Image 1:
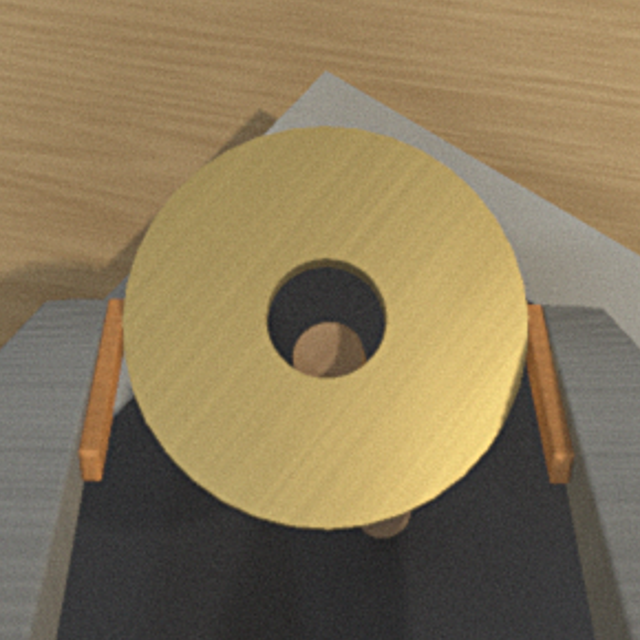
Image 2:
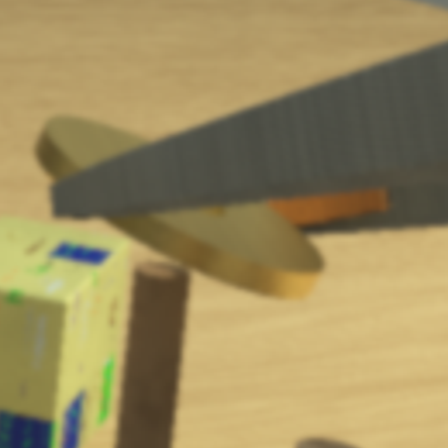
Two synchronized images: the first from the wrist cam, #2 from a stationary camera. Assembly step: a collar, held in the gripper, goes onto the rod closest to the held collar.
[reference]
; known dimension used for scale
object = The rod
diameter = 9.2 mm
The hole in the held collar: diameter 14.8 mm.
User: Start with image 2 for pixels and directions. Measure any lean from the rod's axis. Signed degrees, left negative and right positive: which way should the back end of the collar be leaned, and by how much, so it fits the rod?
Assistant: -19°
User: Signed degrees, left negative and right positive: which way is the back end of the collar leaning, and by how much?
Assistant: +19°
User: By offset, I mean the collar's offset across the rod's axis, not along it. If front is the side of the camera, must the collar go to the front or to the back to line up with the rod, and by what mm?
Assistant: To the front, 0.9 mm.
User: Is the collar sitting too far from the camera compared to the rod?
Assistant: Yes
